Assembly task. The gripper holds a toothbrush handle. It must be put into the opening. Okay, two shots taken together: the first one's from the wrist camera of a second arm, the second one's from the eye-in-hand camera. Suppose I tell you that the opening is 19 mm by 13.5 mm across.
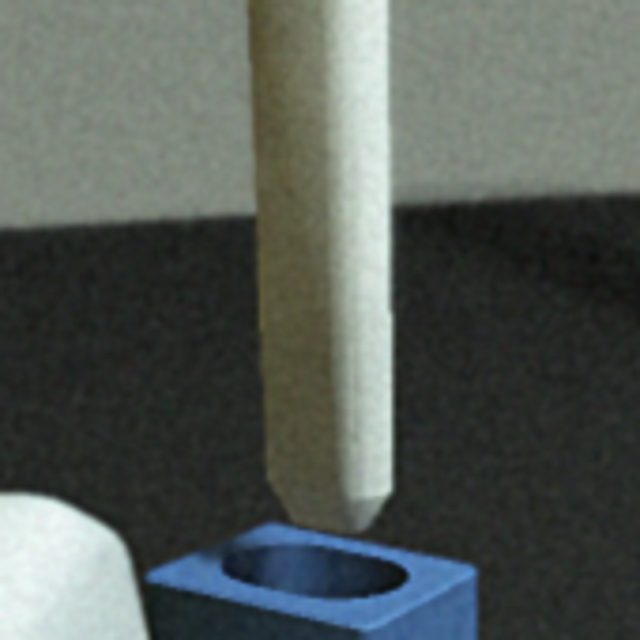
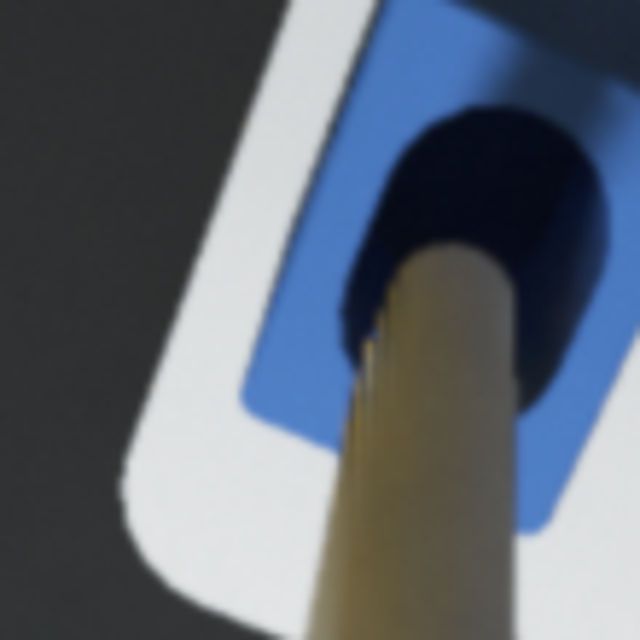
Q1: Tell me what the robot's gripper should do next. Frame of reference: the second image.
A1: It's lined up and straight, so guide it straight in.
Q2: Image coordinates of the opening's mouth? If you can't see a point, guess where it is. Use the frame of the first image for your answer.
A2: (315, 570)
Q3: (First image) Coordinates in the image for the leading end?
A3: (330, 523)
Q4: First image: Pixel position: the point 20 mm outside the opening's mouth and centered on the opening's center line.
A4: (310, 366)
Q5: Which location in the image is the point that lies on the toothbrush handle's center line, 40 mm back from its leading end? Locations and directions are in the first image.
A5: (318, 73)
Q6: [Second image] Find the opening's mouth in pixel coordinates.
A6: (474, 277)
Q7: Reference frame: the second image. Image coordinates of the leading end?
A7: (433, 340)
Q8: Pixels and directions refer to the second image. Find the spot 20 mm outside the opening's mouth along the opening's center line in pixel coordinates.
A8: (472, 377)
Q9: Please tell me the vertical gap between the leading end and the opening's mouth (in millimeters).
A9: 5.6 mm
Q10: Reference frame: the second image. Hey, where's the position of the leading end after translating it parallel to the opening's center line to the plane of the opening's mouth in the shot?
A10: (435, 313)
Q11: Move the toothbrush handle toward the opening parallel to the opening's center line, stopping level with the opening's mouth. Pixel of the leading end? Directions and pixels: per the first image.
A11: (331, 579)
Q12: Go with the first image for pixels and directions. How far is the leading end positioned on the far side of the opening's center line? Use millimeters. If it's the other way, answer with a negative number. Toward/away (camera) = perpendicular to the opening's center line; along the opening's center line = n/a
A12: -2.6
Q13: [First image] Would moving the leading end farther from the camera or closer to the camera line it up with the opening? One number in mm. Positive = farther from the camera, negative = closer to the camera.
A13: 2.6
